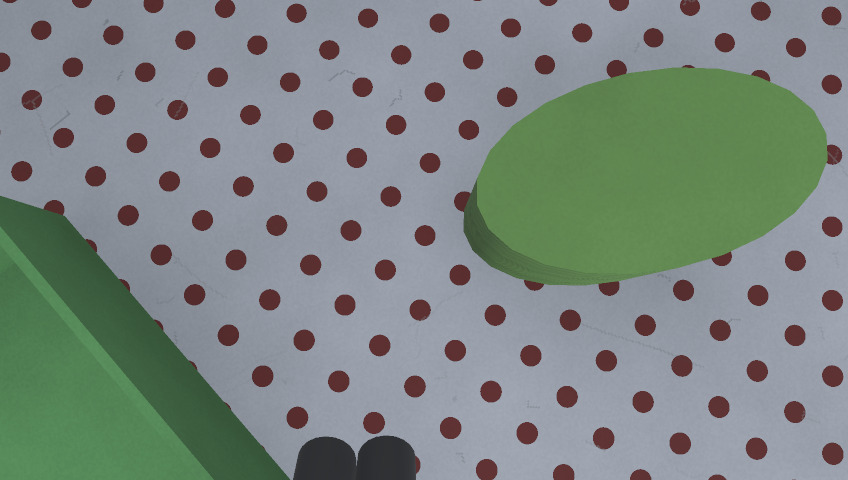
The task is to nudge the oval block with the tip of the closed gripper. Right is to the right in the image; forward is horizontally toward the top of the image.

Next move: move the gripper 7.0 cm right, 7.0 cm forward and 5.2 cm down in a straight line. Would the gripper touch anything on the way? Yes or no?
Yes
